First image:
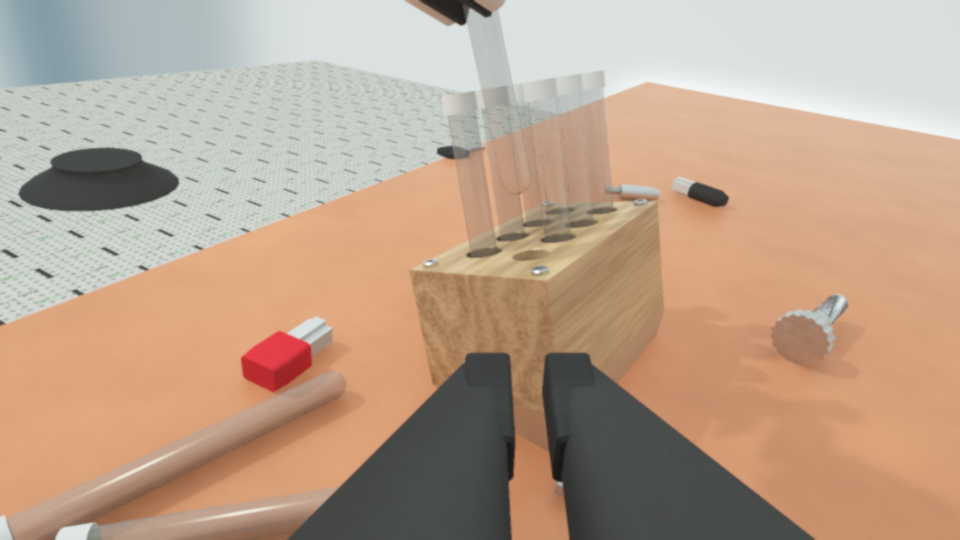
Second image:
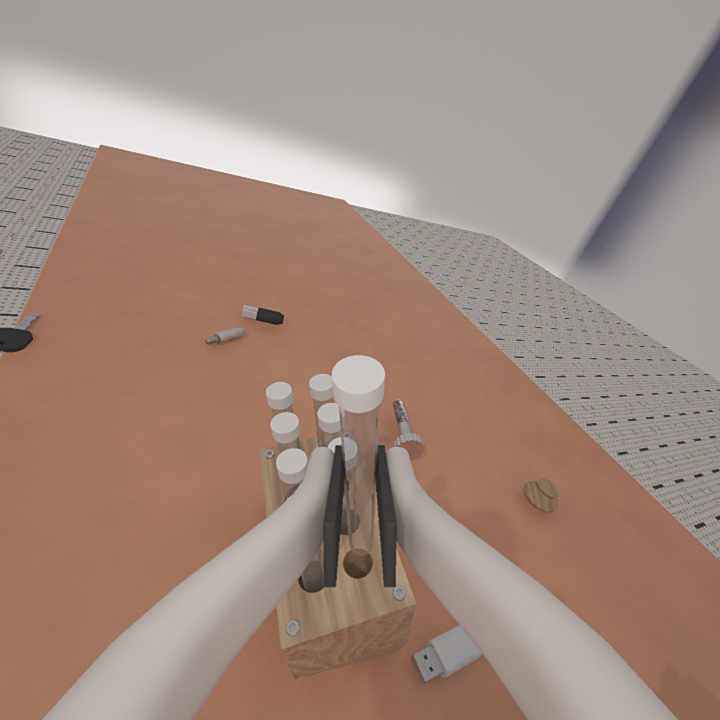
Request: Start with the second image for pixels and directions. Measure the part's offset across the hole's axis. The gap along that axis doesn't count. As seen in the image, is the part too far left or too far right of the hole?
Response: Too far right

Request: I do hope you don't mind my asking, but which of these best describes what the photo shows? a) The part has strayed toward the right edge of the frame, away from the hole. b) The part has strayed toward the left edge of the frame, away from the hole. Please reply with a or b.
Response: a

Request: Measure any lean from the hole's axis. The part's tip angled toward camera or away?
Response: away

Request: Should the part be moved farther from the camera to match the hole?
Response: Yes

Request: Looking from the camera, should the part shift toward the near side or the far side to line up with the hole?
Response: Far side

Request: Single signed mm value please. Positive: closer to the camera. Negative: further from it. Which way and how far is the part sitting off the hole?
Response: 3.1
